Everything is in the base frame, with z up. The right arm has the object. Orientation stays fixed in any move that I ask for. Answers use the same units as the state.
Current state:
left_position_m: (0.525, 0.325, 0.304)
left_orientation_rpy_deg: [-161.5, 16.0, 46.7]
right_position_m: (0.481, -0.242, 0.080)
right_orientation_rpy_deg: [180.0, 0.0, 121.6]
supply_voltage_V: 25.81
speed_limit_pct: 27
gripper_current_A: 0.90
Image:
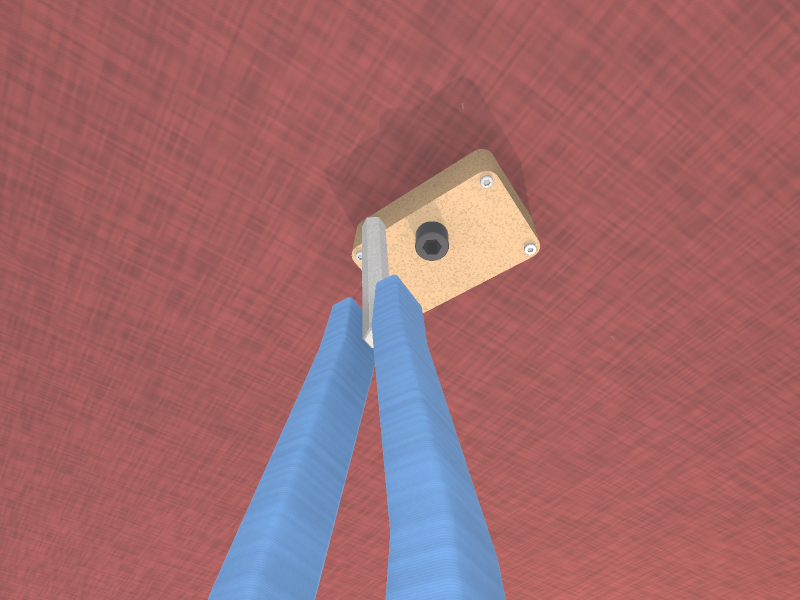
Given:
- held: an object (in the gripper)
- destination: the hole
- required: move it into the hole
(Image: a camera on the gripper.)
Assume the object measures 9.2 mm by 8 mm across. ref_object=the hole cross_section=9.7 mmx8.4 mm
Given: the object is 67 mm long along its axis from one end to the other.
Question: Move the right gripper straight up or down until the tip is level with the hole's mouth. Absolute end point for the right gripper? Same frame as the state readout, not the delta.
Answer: (0.481, -0.242, 0.041)
